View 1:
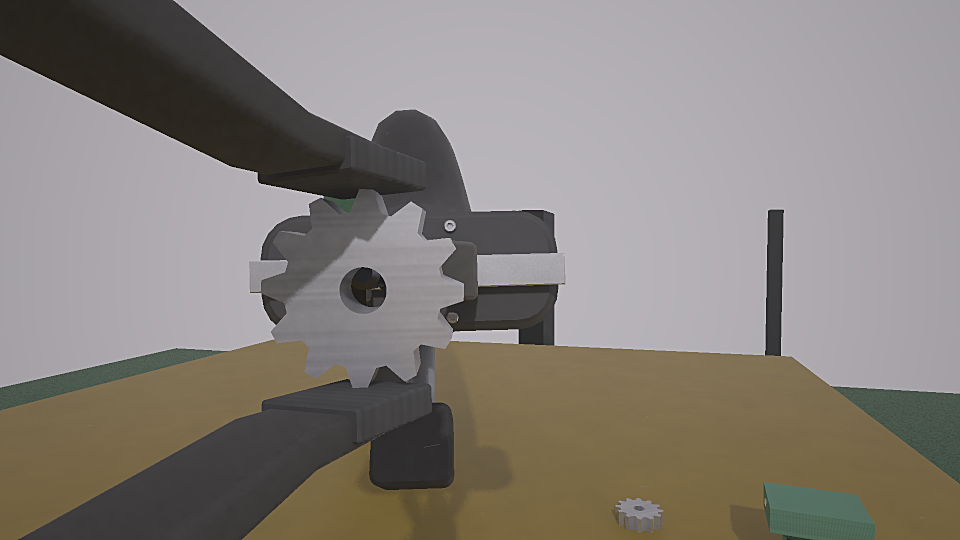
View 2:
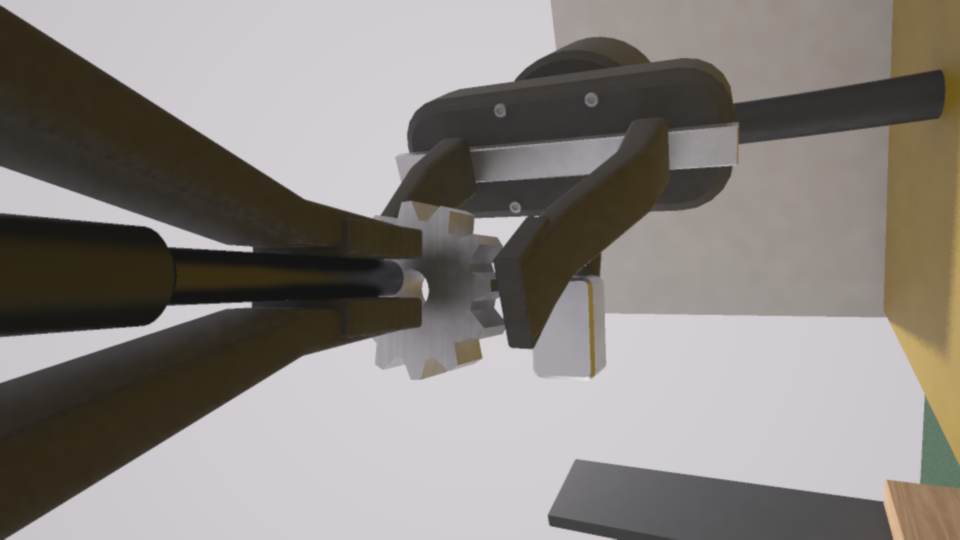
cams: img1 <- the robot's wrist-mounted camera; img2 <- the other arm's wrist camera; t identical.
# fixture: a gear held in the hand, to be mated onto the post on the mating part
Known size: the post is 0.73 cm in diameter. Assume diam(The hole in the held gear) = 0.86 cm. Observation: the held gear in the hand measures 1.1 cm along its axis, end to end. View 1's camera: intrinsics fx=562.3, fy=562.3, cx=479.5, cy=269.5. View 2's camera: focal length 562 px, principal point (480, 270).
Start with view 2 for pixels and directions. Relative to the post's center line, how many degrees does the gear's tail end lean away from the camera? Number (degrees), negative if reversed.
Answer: -3.1
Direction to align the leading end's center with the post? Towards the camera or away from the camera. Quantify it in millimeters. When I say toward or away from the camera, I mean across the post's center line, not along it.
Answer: away, 2.8 mm
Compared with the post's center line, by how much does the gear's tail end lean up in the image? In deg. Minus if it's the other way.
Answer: 0.6
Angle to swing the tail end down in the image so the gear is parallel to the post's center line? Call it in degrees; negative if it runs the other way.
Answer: 0.6
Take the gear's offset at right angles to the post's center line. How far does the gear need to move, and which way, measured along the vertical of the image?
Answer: 2.5 mm toward the top
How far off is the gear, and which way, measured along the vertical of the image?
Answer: 2.5 mm toward the bottom
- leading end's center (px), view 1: (372, 286)
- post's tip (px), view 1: (361, 272)
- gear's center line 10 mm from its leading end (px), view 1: (363, 290)
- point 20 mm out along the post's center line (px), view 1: (341, 272)
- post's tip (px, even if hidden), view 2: (392, 278)
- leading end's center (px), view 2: (410, 290)
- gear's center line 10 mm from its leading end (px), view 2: (436, 289)
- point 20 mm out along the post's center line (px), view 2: (439, 278)
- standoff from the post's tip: 2.6 mm
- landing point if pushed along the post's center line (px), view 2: (404, 290)
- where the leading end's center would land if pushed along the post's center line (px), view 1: (374, 285)
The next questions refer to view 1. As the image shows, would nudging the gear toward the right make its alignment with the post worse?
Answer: Yes
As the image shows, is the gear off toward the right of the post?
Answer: Yes
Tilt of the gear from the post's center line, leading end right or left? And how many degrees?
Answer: right, 0.5°
